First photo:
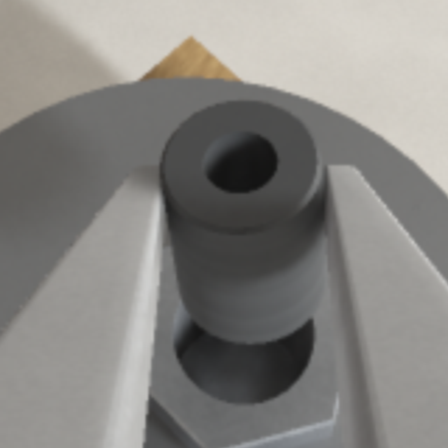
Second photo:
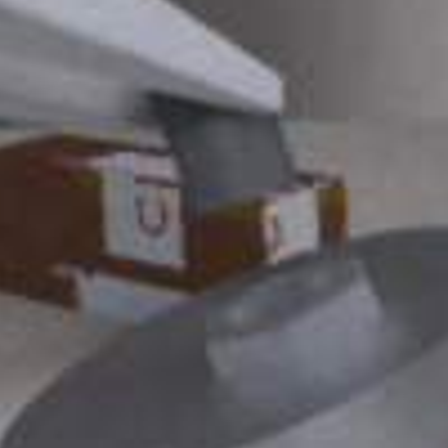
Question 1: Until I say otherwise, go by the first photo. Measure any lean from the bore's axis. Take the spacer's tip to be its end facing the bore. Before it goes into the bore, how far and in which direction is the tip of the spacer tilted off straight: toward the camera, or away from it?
10° toward the camera
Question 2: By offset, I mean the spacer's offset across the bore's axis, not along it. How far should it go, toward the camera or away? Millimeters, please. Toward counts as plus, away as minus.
+0.9 mm
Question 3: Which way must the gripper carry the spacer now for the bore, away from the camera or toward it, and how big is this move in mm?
Toward the camera, 0.9 mm.
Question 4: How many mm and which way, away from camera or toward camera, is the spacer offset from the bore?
0.9 mm away from the camera.
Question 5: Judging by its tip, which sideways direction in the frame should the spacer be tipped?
Left
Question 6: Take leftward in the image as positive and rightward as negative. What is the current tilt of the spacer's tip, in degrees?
-7°
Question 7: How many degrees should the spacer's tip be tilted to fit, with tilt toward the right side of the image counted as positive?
-7°
